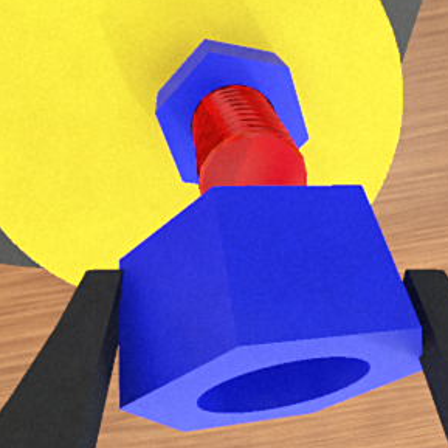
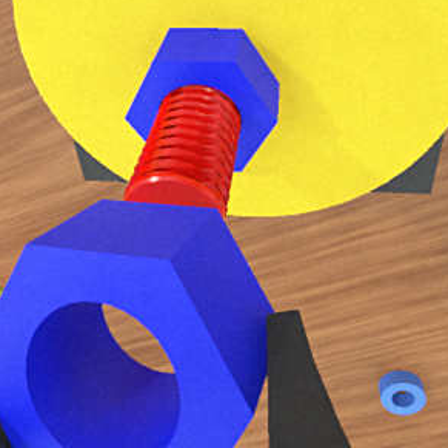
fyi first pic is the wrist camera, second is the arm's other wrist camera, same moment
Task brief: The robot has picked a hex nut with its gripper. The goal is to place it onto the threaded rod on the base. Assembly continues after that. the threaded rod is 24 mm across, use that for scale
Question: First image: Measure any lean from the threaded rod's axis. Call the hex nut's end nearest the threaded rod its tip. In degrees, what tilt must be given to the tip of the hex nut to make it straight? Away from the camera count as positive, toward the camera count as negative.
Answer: +28°

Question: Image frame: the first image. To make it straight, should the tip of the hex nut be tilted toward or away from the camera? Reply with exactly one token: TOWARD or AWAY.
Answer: AWAY

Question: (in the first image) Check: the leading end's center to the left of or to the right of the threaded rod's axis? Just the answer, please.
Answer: left

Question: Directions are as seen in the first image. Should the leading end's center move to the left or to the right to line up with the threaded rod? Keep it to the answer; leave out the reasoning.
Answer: right

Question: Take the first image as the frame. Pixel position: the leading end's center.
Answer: x=255, y=251

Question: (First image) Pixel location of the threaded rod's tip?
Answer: x=254, y=184

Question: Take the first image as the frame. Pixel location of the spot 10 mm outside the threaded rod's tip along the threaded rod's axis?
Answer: x=262, y=209

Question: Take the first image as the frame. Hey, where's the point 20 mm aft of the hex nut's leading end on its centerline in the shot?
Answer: x=283, y=384

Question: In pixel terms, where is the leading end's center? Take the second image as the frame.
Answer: x=161, y=307

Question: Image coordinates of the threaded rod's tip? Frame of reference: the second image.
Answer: x=172, y=216

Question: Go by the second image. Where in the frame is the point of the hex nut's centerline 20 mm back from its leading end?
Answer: x=101, y=384

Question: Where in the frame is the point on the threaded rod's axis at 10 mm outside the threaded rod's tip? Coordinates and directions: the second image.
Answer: x=161, y=254

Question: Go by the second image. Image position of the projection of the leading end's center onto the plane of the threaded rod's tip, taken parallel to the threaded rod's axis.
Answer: x=185, y=212

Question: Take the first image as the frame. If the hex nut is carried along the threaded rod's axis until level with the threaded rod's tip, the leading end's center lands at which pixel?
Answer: x=238, y=188
